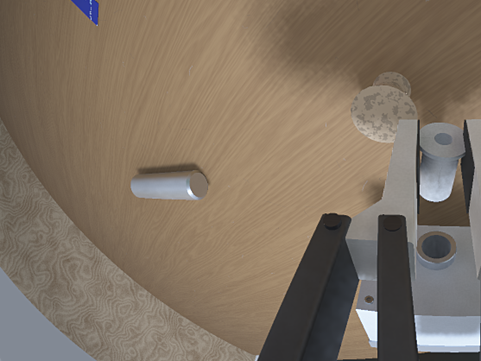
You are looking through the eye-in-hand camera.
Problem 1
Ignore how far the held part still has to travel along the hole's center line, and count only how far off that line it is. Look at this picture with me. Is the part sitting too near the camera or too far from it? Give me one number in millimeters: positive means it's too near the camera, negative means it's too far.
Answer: -5.3 mm
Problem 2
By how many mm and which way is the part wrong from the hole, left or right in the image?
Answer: 2.3 mm left
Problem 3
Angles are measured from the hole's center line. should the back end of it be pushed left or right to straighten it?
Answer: left
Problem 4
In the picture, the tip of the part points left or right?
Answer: left
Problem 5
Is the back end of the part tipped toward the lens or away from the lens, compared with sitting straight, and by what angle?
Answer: Toward the lens, 4.2°
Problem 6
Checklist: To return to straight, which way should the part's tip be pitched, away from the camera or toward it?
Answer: The tip should be pitched 4.2° toward the camera.
